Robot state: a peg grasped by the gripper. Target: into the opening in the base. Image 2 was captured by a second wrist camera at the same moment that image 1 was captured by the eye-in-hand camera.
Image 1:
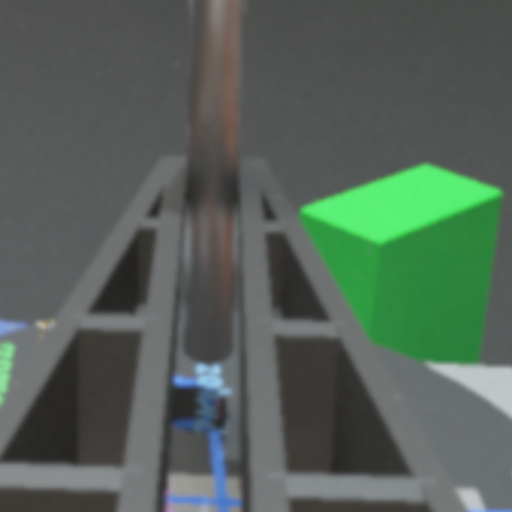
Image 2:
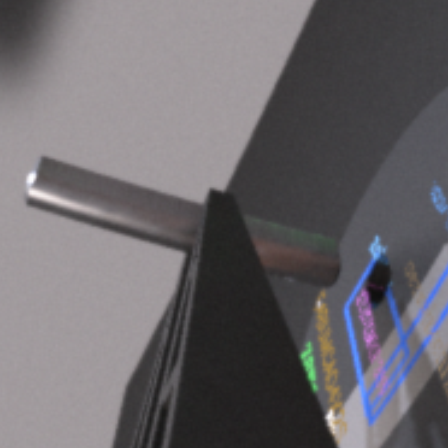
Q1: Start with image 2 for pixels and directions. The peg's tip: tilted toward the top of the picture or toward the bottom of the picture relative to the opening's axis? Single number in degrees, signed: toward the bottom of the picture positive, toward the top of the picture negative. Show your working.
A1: Tip at (333, 264)
50 mm back along its center line: (87, 196)
If it were straight, that would be at (94, 175)
The difference has a component of 22.5 px toward the bottom of the picture
At about 5.24 px/mm, that's 22.5 / 5.24 = 4.3 mm
Its rear end leans asin(4.3 / 50) = 5° that way, so its tip points toward the top of the picture
So: -5

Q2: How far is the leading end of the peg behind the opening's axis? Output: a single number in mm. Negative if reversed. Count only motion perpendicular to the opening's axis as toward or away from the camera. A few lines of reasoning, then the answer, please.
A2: Image 2: tip at (333, 264), opening at (377, 280)
Image 1: tip at (208, 345), opening at (196, 406)
Let g be the gap along the axis, d the offset away from image 2's camera, and s the offset downward in image 2
s ≈ -0.3 mm
In image 2 it looks 9.3 mm out along the axis: 0.93 g + 0.37 d = 9.3
In image 1 it looks 0.9 mm across the axis (right is positive): -0.54 d - 0.84 s = 0.9
Solving: g = 10.5 mm, d = -1.2 mm
So: -1.2

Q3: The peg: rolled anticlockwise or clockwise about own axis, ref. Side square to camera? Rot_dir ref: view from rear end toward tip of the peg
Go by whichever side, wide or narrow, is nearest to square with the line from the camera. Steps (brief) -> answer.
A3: Across its tip, its midline runs from (328, 275) to (339, 253)
Square to the camera, that would run from (329, 278) to (337, 250)
So it's rolled about 33° clockwise
So: Clockwise
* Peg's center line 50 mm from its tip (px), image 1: (217, 20)
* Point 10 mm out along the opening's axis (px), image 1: (202, 344)
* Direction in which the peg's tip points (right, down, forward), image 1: [-0.02, 0.97, 0.26]
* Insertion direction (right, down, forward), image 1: [-0.08, 0.98, 0.20]
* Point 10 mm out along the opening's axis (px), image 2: (333, 266)
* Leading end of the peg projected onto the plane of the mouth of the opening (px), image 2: (379, 280)
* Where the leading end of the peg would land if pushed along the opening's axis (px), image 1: (202, 409)
